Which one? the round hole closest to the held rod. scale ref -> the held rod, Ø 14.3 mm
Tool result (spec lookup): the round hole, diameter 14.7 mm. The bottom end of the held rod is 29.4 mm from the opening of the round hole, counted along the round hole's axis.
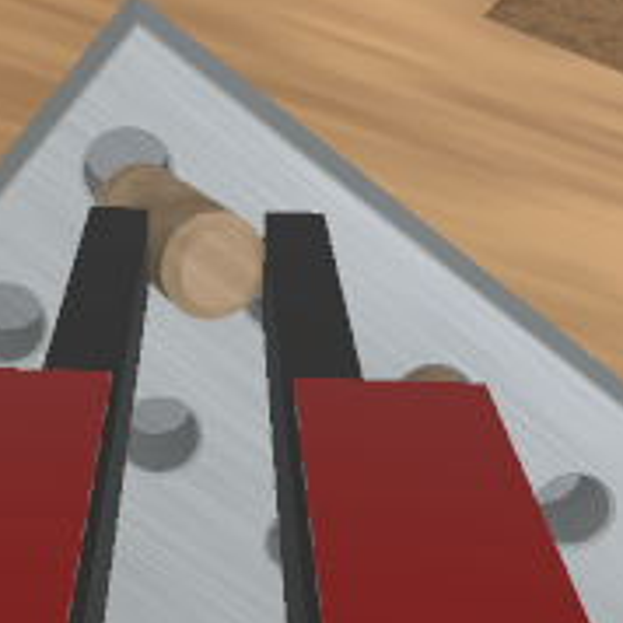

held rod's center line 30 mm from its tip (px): (197, 253)
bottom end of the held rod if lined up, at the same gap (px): (129, 222)
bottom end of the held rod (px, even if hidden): (135, 206)
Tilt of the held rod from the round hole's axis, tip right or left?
left
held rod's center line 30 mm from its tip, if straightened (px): (140, 270)
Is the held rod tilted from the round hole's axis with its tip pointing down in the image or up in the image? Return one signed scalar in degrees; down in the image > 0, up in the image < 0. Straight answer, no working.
4
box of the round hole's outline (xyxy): [84, 131, 169, 214]
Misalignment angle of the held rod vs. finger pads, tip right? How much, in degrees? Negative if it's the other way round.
-19
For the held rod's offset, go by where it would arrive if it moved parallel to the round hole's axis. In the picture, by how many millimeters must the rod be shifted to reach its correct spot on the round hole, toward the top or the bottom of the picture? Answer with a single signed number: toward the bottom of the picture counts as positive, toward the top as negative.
+2.6 mm
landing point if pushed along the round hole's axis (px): (132, 158)
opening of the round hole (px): (126, 173)
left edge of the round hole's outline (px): (84, 173)
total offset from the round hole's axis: 2.8 mm
